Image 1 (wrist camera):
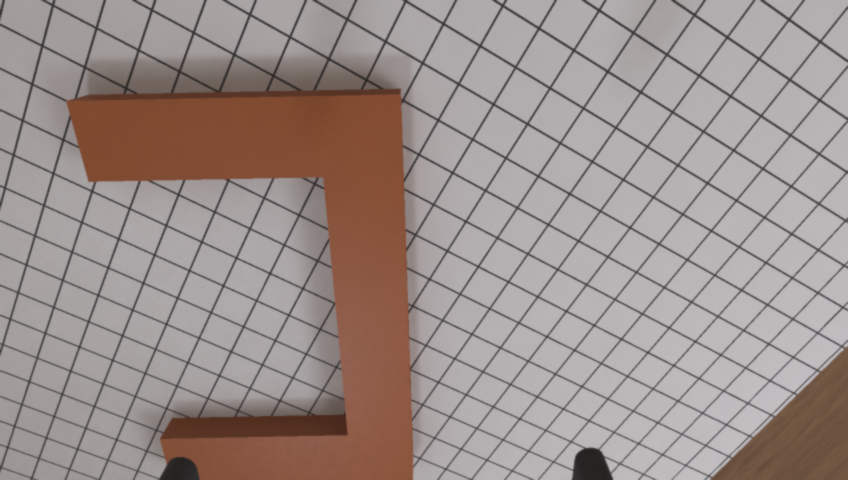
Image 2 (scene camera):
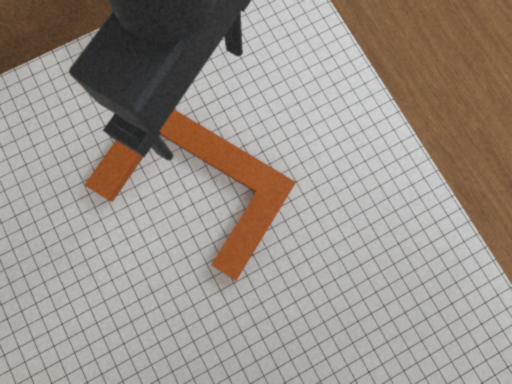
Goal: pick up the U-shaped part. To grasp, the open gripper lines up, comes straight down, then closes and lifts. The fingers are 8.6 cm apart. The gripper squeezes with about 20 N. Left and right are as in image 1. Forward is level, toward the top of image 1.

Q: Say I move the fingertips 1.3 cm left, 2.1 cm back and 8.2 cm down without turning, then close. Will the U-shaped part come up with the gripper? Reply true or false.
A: true
